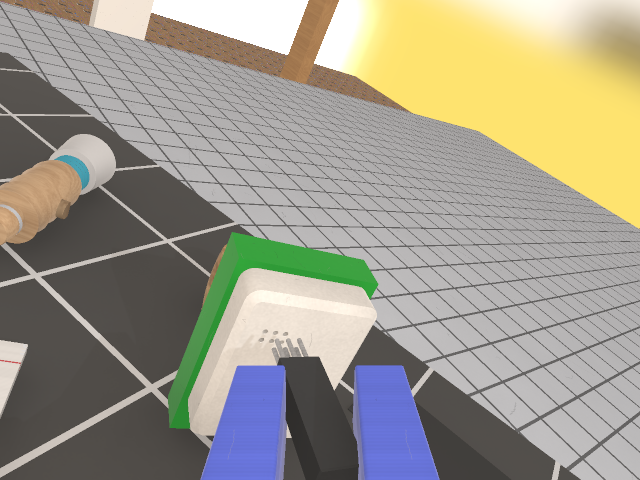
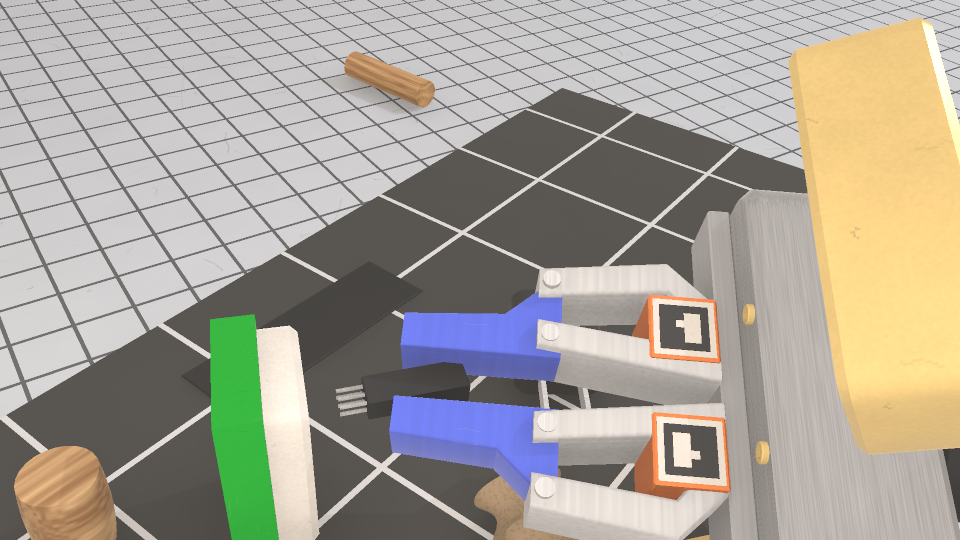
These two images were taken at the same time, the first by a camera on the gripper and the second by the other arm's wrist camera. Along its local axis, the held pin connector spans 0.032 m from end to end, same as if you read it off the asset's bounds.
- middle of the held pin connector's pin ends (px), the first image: [286, 344]
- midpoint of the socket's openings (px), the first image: [273, 337]
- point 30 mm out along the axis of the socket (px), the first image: [307, 450]
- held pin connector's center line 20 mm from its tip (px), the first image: [316, 421]
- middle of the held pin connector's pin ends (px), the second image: [338, 402]
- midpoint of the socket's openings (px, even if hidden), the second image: [308, 420]
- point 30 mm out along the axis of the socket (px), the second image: [430, 402]
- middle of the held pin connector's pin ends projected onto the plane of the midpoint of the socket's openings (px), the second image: [306, 407]
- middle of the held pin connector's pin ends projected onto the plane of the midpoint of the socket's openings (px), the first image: [279, 321]

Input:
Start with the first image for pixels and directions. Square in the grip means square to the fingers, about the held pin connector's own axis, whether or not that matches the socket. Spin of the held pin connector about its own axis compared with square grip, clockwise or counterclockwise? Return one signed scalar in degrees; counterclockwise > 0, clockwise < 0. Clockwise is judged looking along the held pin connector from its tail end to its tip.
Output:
-18

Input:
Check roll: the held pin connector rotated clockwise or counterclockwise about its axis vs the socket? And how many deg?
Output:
counterclockwise, 7 degrees

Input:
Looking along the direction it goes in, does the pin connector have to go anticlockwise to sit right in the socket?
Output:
No

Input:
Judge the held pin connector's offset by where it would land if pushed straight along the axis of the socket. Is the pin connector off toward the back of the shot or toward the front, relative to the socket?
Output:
Toward the front

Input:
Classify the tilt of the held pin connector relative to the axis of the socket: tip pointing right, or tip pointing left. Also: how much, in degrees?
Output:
left, 3 degrees

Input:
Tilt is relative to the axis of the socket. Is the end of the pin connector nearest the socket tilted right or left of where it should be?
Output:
left

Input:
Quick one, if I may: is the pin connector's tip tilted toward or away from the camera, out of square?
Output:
Toward
